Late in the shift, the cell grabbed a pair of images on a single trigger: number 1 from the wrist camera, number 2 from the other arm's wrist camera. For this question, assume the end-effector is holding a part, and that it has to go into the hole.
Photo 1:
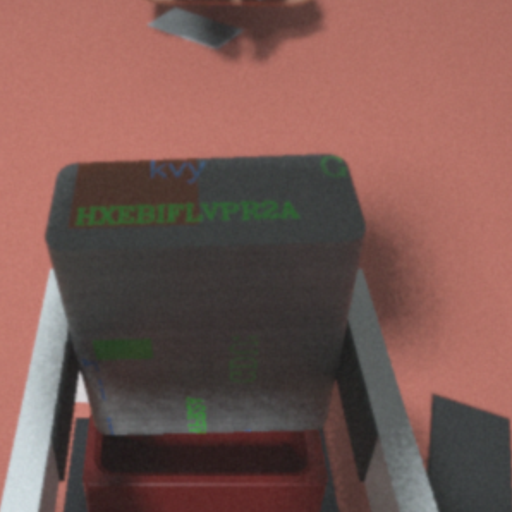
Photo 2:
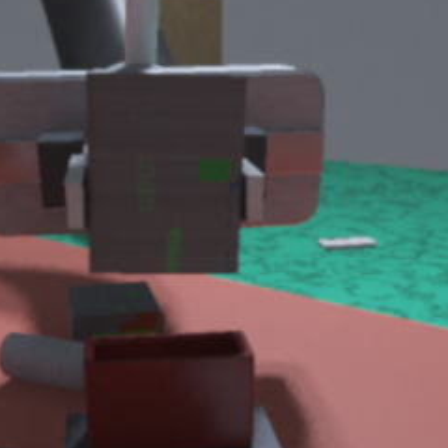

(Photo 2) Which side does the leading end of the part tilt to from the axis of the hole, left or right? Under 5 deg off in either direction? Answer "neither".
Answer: neither
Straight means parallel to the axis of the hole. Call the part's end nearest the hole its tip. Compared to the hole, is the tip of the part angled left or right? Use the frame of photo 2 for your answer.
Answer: Left.
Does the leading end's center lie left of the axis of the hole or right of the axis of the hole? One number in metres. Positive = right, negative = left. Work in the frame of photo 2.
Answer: -0.0006
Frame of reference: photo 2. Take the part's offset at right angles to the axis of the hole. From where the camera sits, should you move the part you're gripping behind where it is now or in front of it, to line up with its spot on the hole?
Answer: In front
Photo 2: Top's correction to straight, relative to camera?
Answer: 5.2° toward the camera.
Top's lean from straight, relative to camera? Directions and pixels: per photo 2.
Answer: 5.2° away from the camera.
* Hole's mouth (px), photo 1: [203, 427]
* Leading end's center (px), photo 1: [208, 387]
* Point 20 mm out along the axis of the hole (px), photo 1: [206, 369]
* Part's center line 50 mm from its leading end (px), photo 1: [202, 202]
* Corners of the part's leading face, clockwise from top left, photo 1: [100, 350], [314, 344], [330, 429], [92, 435]
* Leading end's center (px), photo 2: [162, 269]
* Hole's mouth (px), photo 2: [166, 346]
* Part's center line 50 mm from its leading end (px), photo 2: [165, 78]
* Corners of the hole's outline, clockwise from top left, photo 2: [93, 339], [235, 333], [243, 352], [93, 359]
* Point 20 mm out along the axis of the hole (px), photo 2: [165, 278]
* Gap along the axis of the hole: 0.0214 m
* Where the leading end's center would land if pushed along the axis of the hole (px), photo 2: [164, 340]
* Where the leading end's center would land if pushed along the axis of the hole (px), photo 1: [205, 449]
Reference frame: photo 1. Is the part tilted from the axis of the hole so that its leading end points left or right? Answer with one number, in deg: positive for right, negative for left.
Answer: 2.3
